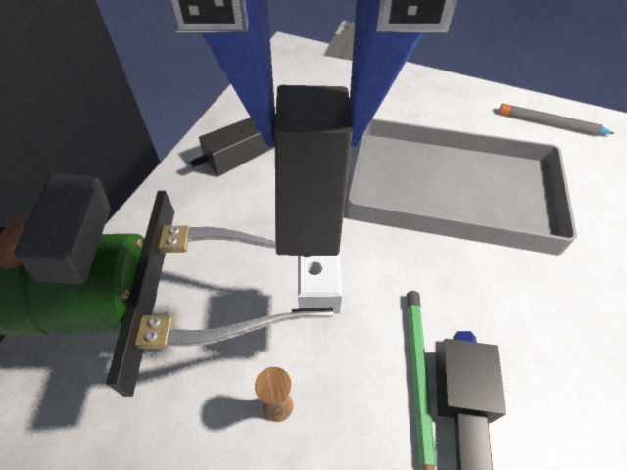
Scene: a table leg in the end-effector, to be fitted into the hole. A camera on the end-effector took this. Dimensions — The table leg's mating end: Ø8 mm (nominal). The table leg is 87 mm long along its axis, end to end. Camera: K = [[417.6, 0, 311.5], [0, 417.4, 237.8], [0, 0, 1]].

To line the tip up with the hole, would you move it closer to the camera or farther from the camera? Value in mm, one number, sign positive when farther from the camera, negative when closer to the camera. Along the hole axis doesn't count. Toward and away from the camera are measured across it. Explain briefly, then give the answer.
Tip at x=306, y=250, hole at x=314, y=268
Gap along the axis ≈ 24.7 mm
Pushed straight in, it lands at x=306, y=275
Its miss has a component of 7.1 px closer to the camera
Scale that way ≈ 1.54 px/mm
Offset = 7.1 / 1.54 = 4.6 mm
Answer: 4.6

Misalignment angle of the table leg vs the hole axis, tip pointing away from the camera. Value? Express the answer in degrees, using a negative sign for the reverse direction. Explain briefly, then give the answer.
If it were straight, the table leg would be seen about 34° from end-on
It's seen about 34° from end-on
Its rear end leans 34 - 34 = 0°
Answer: 0

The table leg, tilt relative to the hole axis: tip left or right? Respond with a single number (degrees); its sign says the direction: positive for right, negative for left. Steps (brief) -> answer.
Tip at x=306, y=250
50 mm back along its center line: x=309, y=183
If it were straight, that would be at x=305, y=183
The difference has a component of 4.5 px right
At about 2.43 px/mm, that's 4.5 / 2.43 = 1.9 mm
Its rear end leans asin(1.9 / 50) = 2° that way, so its tip points left
Answer: -2
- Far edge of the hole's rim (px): x=314, y=261
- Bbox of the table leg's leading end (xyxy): [299, 244, 313, 257]
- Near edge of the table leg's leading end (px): x=306, y=257
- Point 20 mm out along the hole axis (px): x=314, y=248
